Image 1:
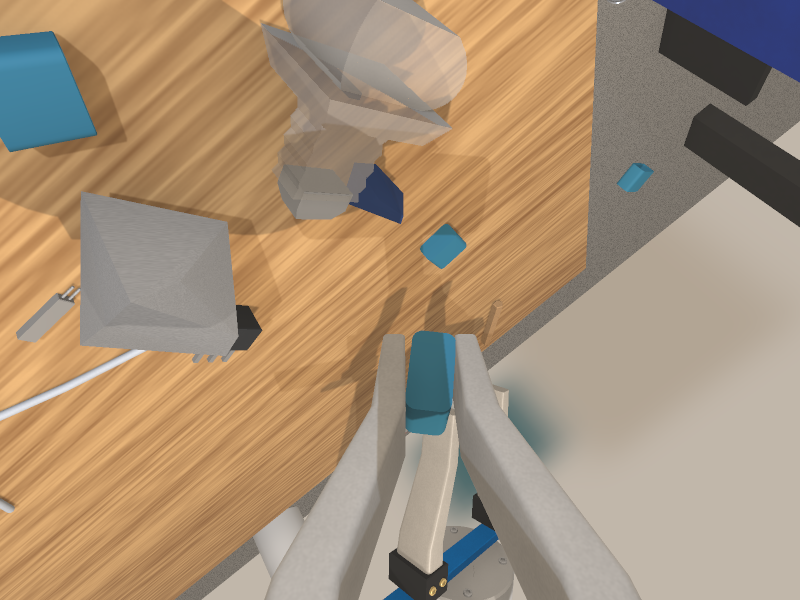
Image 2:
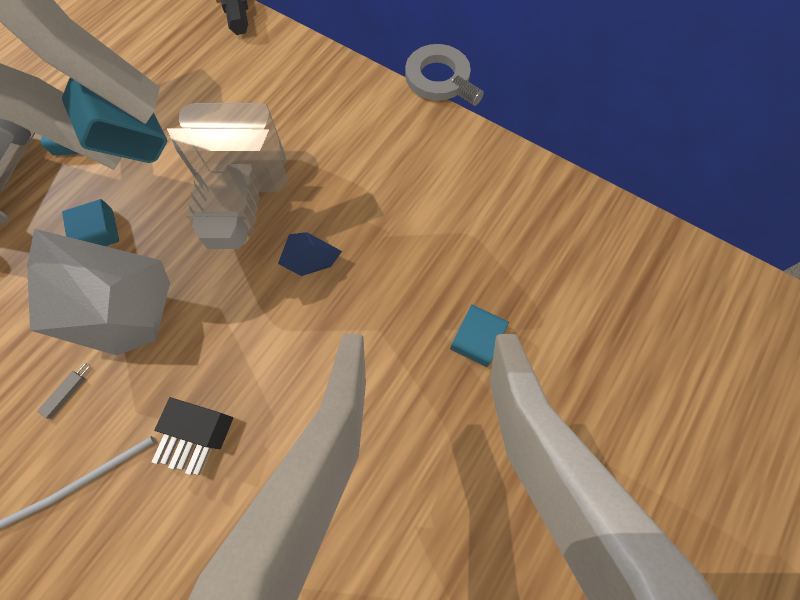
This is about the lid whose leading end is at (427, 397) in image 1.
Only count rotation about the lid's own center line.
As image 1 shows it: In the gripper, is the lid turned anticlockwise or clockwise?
Clockwise
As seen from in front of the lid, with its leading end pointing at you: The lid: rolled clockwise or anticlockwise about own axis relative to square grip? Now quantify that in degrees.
6.8 degrees anticlockwise
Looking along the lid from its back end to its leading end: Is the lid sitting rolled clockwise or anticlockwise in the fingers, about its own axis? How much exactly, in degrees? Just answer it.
6.8 degrees clockwise
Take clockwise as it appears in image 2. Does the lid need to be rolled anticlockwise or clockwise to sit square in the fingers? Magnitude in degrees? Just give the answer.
6.8 degrees clockwise
